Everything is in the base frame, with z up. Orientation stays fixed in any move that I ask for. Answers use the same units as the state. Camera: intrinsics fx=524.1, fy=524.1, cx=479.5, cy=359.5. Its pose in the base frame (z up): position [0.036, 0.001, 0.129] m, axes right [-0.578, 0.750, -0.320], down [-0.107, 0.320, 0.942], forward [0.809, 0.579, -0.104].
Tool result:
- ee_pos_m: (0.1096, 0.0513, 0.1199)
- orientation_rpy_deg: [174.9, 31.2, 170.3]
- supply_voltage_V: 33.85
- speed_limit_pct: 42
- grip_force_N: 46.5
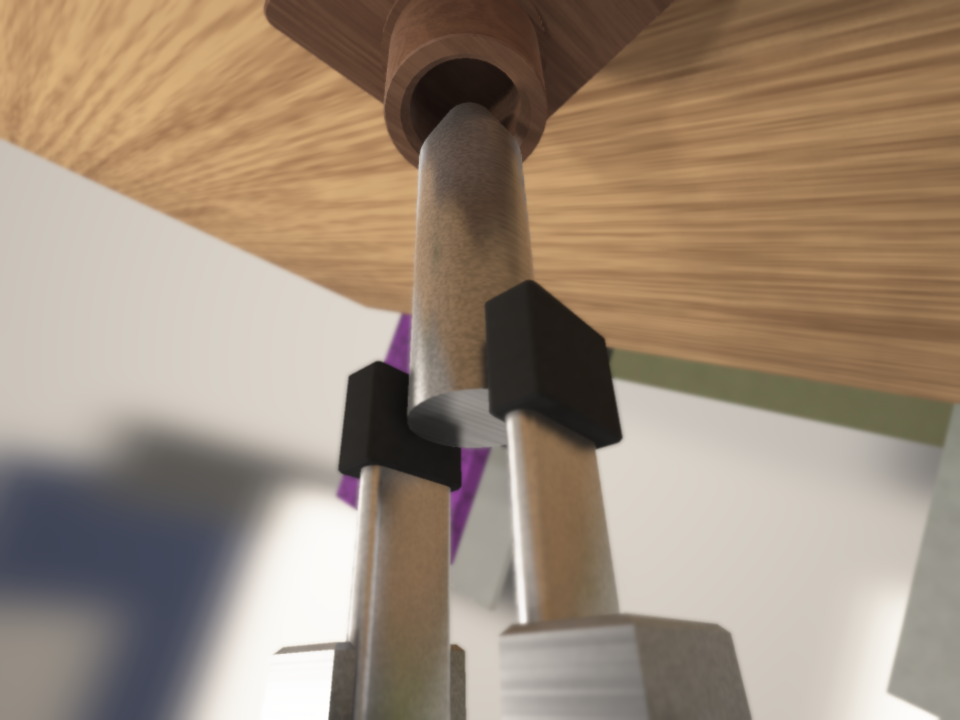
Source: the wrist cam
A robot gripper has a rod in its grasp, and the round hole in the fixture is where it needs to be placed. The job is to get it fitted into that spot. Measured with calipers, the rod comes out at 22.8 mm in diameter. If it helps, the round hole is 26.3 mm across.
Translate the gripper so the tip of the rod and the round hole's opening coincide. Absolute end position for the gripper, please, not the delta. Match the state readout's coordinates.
(0.1092, 0.0498, 0.1194)
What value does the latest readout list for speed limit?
42%
